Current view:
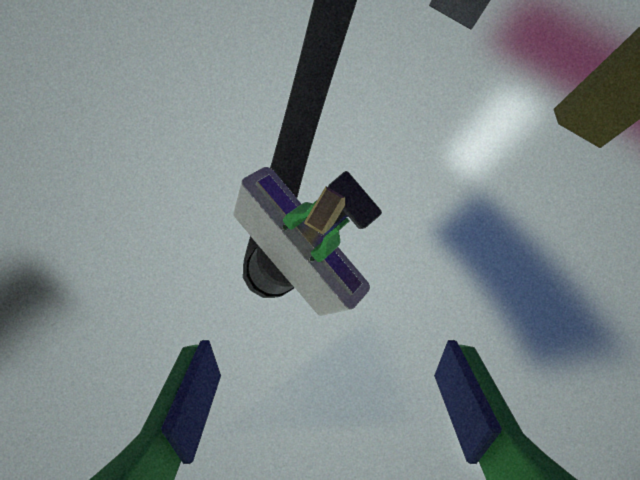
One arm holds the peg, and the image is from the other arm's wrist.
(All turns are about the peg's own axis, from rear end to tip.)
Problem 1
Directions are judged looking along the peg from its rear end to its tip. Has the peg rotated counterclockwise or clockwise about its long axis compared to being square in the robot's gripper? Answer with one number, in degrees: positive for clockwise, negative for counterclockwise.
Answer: 18

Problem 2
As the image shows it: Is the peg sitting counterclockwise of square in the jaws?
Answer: yes

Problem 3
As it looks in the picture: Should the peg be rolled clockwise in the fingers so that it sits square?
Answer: yes

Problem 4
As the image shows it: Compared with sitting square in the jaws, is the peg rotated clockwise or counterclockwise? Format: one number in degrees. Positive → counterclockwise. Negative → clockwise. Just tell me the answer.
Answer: 18
